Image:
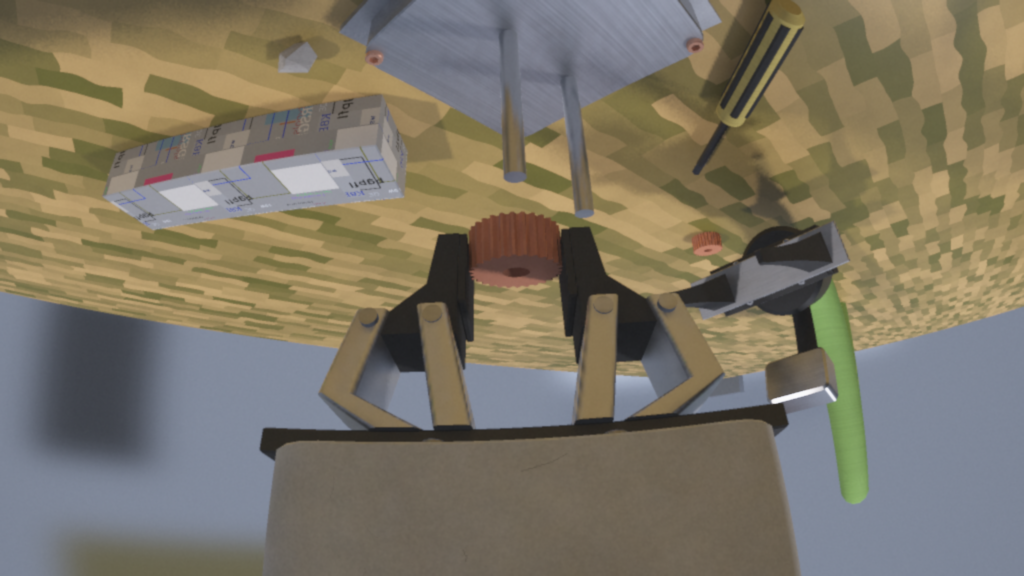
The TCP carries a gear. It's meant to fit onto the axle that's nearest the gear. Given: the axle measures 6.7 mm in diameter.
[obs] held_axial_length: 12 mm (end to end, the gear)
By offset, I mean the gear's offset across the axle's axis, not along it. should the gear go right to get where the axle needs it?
yes

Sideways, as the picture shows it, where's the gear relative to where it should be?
Too far left

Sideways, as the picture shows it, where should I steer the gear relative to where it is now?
Further right
